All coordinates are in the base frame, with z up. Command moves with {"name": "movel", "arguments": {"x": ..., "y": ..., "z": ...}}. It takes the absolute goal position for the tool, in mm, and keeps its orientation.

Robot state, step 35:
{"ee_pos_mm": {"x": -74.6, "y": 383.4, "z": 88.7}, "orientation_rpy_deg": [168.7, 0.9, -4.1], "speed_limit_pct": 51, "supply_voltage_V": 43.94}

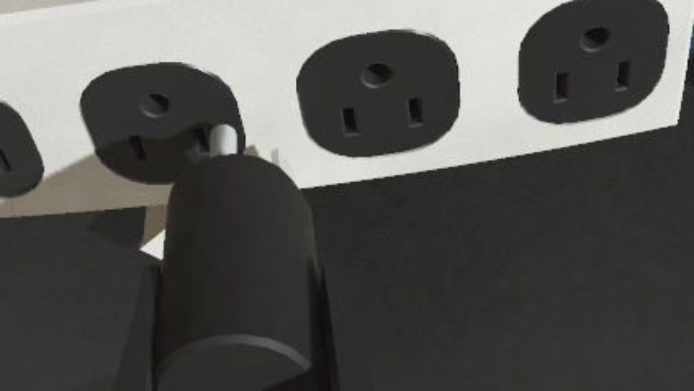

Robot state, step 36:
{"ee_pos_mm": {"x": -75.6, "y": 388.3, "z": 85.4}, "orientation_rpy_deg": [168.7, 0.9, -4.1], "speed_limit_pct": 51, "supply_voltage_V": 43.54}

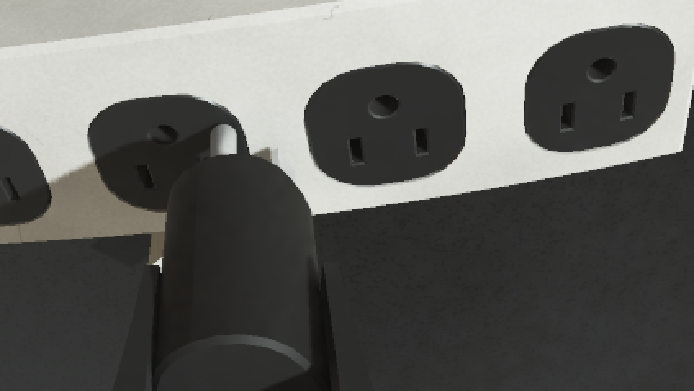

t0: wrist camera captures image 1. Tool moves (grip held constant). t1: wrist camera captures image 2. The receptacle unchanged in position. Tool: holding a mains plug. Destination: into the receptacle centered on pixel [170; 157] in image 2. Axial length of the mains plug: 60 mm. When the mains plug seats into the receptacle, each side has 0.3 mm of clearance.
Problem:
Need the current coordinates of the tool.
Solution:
{"x": -75.6, "y": 388.3, "z": 85.4}

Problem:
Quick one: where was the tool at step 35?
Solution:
{"x": -74.6, "y": 383.4, "z": 88.7}

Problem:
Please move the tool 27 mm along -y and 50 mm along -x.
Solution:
{"name": "movel", "arguments": {"x": -125.6, "y": 361.3, "z": 85.4}}
